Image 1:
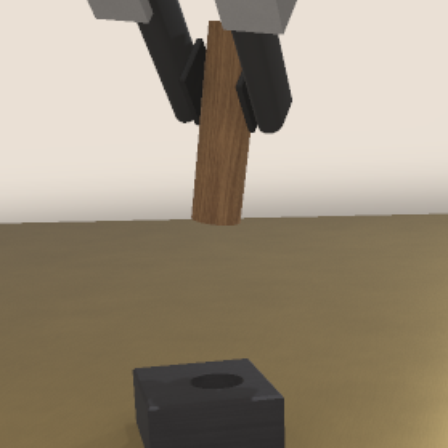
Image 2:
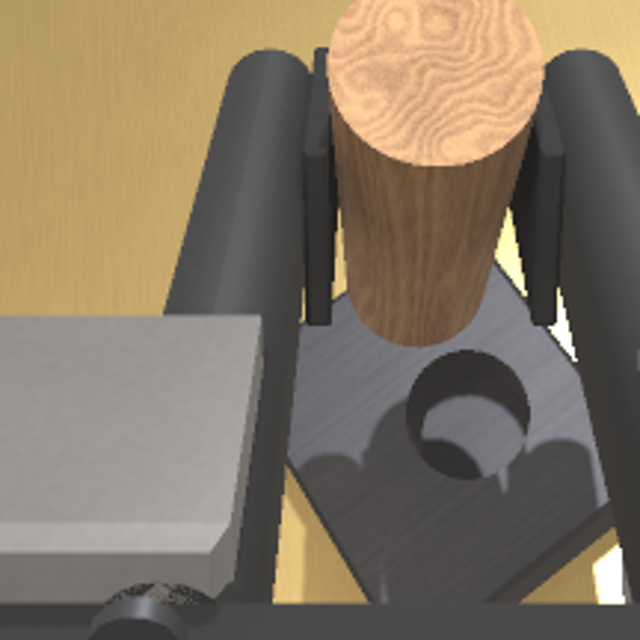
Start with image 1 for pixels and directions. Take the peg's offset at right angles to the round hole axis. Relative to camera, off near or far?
Far
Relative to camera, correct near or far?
Near
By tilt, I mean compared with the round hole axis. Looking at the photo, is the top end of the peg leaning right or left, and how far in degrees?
Right, 8°
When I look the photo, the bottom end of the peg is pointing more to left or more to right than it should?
left
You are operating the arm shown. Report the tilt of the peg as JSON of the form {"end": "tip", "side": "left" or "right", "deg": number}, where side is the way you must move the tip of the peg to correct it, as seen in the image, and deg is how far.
{"end": "tip", "side": "right", "deg": 8}
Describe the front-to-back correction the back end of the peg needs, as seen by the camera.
Leaning away from the camera
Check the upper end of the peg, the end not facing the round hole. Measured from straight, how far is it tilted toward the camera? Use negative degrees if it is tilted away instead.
6°
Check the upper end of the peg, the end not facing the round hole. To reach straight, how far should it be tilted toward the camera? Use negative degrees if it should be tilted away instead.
-6°
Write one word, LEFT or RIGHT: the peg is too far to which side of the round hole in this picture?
RIGHT
